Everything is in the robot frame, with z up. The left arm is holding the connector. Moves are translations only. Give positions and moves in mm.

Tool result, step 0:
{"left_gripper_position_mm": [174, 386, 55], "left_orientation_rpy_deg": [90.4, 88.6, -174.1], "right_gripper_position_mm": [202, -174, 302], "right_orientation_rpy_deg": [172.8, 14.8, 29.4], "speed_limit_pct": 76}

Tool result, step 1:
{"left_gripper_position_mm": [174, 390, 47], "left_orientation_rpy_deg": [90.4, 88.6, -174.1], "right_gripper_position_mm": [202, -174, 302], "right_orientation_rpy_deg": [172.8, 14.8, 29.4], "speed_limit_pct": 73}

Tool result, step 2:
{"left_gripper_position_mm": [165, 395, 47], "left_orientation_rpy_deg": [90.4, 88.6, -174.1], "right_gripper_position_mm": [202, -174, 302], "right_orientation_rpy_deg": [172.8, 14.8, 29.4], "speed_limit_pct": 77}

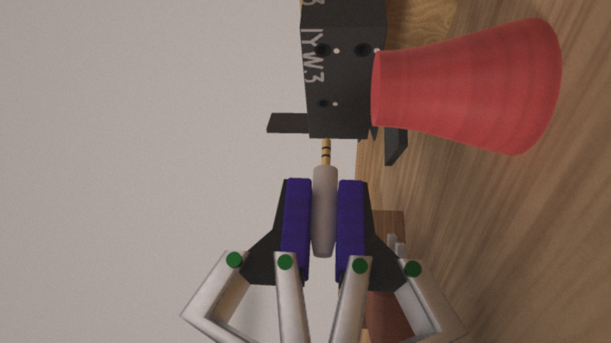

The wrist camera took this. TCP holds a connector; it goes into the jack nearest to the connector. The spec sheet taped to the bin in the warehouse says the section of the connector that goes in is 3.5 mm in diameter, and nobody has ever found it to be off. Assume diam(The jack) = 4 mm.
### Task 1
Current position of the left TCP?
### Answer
[165, 395, 47]
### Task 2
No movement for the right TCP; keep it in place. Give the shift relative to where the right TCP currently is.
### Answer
[0, 0, 0]
